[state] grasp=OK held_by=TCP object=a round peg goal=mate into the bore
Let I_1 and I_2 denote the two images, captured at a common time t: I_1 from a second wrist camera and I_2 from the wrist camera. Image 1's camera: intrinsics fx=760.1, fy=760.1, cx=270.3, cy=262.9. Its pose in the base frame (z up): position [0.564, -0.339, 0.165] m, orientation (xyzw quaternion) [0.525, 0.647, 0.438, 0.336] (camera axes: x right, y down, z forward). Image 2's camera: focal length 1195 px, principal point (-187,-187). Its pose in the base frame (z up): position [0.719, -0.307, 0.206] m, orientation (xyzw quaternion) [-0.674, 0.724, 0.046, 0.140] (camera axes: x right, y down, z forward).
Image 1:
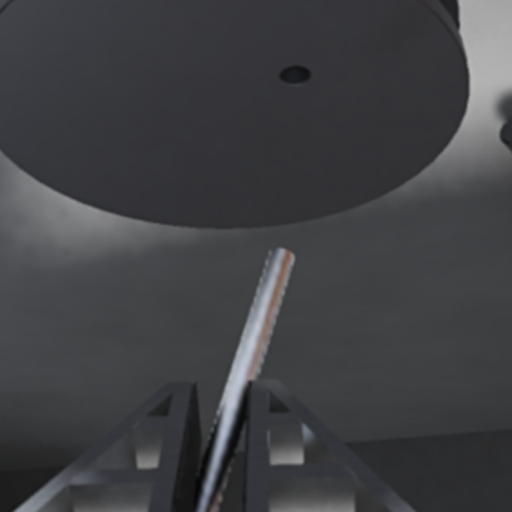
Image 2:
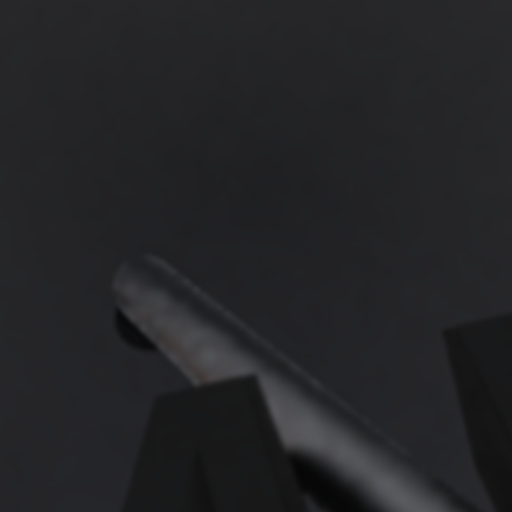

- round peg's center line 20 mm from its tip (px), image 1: (253,347)
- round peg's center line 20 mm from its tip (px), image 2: (251,382)
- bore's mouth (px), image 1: (295,76)
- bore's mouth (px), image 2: (145,320)
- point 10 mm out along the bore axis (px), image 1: (297,119)
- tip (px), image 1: (282,254)
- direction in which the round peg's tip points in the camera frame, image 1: [0.27, -0.84, 0.47]
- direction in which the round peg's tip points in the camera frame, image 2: [-0.05, 0.11, 0.99]

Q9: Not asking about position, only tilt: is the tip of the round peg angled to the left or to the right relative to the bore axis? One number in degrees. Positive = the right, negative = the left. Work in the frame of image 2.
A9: -18

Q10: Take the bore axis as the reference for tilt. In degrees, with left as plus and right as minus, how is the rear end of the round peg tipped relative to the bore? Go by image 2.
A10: -18°
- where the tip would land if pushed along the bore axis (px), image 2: (144,204)

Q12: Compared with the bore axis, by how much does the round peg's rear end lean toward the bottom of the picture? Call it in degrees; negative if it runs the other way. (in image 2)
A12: 1

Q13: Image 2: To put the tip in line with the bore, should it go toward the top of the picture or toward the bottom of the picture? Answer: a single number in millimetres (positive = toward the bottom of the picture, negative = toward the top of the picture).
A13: 12

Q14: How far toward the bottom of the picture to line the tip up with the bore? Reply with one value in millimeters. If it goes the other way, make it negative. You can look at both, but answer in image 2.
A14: 12
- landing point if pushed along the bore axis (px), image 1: (277,108)
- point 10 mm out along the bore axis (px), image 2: (145,350)
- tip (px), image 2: (144,288)

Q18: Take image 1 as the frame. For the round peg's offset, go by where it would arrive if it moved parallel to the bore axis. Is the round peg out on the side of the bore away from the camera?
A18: Yes

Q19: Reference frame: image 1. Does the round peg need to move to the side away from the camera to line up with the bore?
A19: No
